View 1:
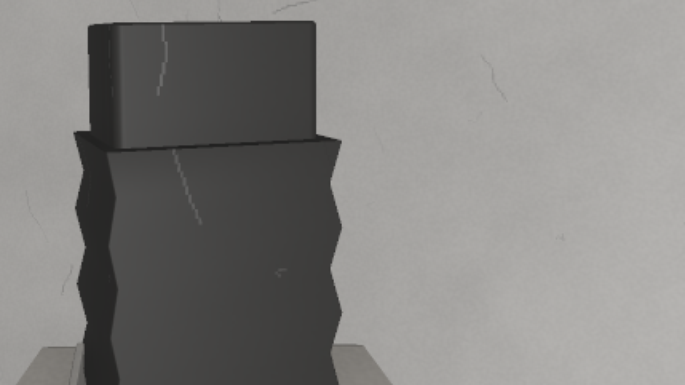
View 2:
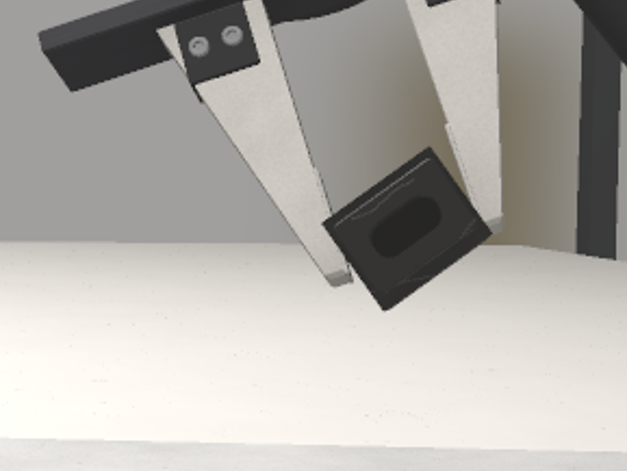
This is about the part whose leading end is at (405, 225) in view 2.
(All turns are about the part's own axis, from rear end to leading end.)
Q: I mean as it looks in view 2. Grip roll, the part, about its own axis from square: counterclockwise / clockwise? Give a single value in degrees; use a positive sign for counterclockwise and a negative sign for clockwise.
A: +17

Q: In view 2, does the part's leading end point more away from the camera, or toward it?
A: toward

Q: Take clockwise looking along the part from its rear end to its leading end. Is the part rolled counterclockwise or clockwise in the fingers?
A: clockwise

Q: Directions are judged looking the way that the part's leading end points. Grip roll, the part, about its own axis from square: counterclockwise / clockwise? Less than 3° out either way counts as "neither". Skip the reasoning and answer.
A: clockwise
